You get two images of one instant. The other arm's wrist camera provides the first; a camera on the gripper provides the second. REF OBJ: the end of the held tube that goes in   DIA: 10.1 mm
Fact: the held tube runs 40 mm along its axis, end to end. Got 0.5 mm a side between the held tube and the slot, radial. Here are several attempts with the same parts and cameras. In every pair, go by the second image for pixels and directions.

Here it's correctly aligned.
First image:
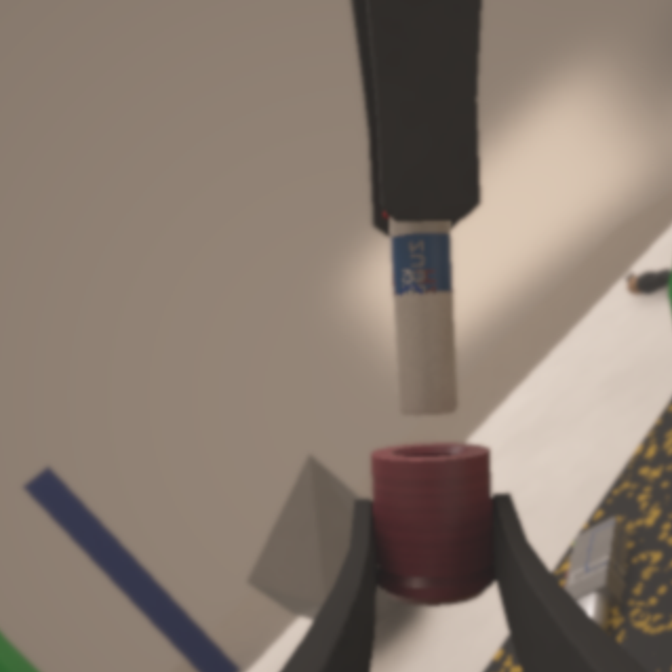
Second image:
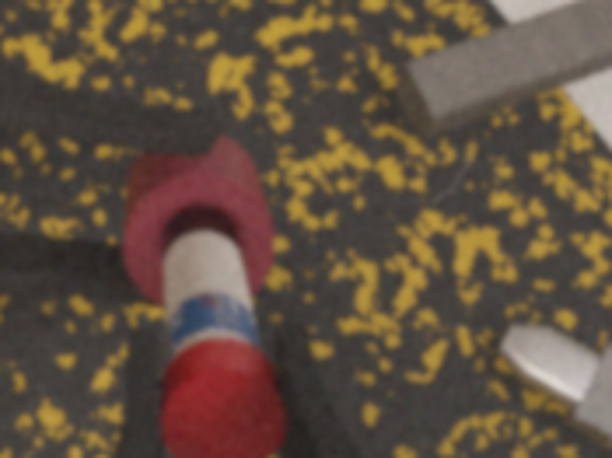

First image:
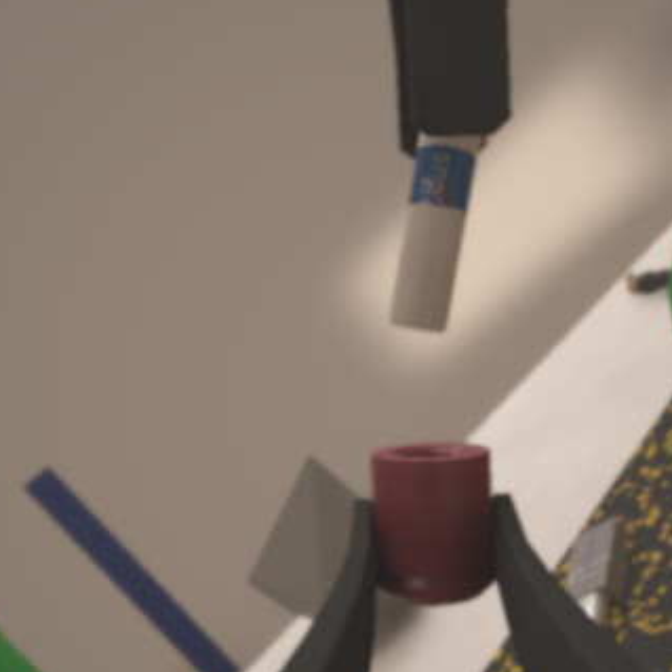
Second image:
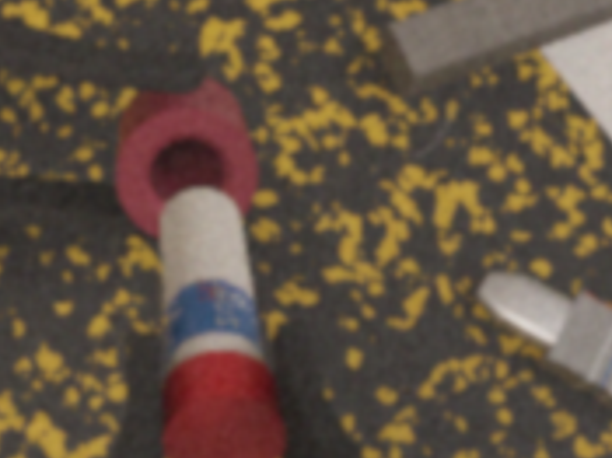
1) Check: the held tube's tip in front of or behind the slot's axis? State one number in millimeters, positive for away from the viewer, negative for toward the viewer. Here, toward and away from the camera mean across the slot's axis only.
-1.2
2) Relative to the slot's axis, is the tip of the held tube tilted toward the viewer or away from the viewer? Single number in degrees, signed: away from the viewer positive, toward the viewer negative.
-12.7
